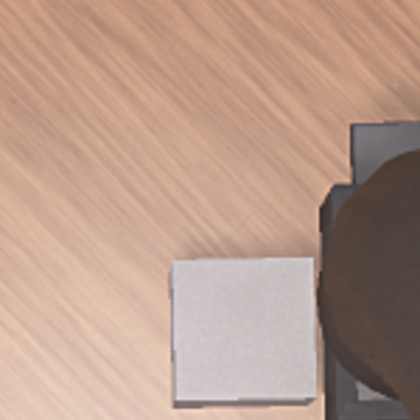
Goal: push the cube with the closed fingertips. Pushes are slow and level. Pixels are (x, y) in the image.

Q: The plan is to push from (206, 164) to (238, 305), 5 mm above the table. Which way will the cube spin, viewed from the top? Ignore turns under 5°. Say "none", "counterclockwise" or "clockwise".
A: none
